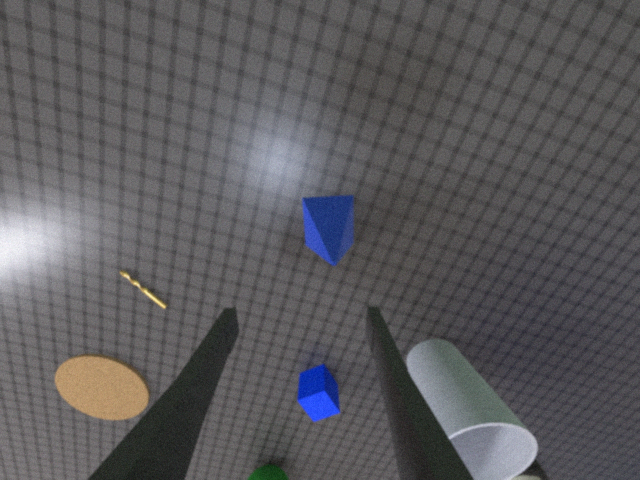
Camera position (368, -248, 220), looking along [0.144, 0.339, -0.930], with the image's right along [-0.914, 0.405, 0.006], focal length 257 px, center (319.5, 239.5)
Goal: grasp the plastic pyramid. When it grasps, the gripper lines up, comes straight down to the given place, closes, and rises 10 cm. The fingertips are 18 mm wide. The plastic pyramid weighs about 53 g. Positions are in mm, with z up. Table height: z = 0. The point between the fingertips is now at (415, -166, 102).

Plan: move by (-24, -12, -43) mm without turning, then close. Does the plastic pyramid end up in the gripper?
Yes

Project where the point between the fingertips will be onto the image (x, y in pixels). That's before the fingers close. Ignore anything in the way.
(330, 253)

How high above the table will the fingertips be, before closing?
59 mm

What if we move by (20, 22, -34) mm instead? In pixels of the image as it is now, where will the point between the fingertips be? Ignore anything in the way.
(292, 321)

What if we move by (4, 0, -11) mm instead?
(296, 309)
